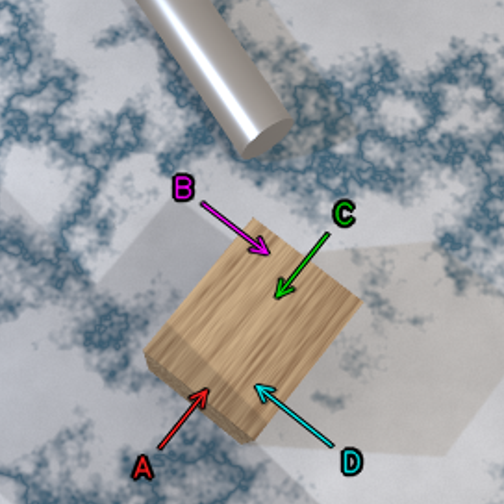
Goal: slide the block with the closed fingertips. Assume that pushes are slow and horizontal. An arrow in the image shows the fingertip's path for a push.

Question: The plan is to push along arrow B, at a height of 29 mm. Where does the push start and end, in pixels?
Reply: From [203, 203] to [266, 253]

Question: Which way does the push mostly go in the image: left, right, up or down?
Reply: right

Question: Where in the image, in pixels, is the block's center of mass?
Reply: [246, 338]

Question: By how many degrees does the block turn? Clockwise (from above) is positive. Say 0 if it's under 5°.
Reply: 25
